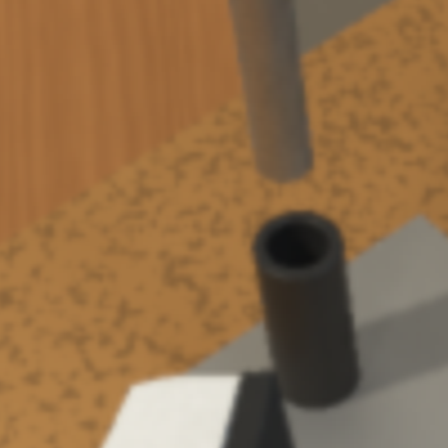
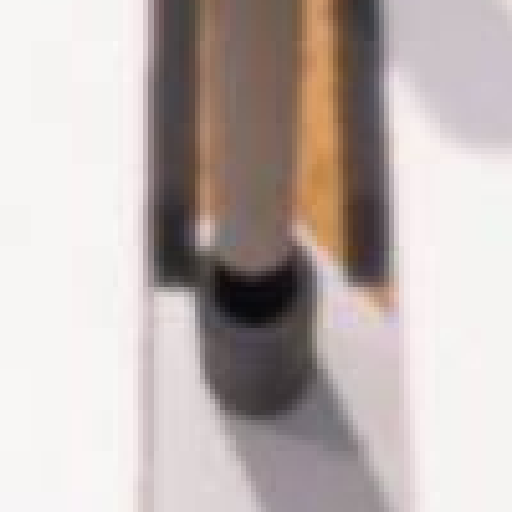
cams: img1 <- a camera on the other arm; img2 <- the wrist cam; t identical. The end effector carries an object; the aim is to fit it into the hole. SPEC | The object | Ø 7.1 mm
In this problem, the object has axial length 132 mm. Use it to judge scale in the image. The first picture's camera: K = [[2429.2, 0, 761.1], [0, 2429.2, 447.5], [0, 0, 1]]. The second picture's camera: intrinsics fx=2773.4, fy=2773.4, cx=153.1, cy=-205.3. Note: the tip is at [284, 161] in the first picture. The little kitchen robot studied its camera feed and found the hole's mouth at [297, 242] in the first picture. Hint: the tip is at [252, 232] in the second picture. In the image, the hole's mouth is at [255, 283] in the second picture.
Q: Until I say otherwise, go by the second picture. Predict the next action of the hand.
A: It's lined up and straight, so push it straight in.
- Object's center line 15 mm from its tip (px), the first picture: [271, 73]
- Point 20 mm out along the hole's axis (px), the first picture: [282, 135]
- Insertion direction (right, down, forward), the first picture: [-0.06, 0.58, 0.81]
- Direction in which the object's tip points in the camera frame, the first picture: [-0.06, 0.59, 0.81]
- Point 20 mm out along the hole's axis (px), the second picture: [253, 218]
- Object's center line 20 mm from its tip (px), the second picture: [253, 158]
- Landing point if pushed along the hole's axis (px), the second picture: [253, 282]
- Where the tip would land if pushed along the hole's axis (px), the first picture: [296, 244]
